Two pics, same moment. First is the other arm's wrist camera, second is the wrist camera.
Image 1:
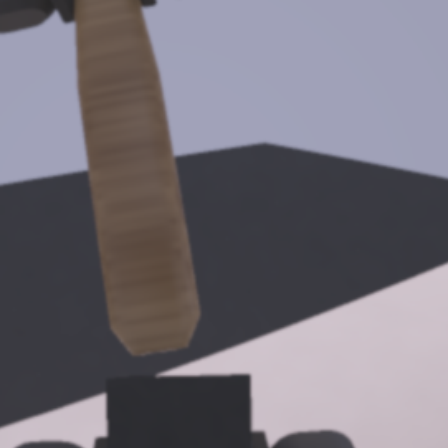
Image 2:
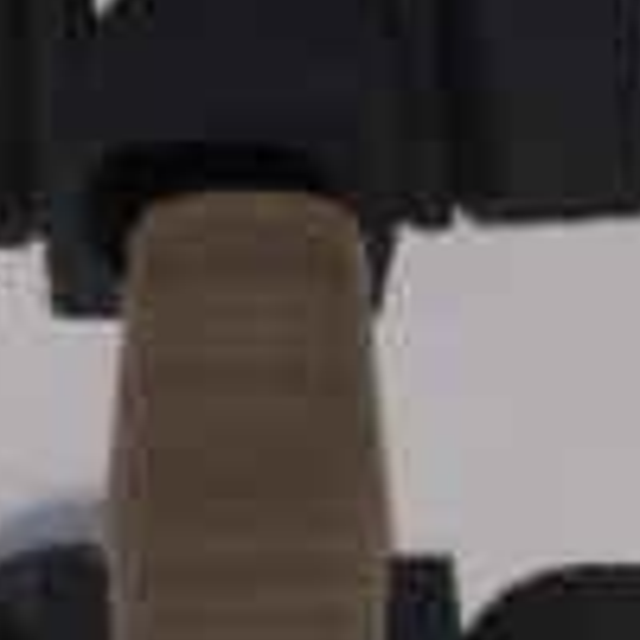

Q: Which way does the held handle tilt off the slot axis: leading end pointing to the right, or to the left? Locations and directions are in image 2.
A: left
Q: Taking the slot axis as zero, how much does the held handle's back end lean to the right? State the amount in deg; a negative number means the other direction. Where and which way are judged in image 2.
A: 7
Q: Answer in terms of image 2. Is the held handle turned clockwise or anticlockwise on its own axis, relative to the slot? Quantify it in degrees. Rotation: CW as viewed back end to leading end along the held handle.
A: 2 degrees clockwise
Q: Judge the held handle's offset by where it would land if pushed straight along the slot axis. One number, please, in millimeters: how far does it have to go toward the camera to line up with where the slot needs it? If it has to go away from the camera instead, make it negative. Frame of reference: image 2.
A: -2 mm
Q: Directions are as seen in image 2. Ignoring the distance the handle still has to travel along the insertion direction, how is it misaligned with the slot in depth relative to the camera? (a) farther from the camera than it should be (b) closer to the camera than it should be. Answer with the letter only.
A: b
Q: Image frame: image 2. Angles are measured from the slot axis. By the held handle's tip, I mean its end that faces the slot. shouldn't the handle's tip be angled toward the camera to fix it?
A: yes
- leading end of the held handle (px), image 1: (160, 351)
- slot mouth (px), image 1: (179, 375)
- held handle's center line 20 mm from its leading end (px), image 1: (137, 203)
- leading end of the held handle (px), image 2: (247, 225)
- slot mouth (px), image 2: (209, 215)
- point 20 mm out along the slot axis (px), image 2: (146, 365)
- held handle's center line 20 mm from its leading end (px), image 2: (247, 380)
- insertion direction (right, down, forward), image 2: [0.18, -0.20, 0.96]
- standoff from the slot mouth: 3 mm
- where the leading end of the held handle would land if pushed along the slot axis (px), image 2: (255, 203)
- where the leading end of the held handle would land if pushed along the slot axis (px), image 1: (160, 376)
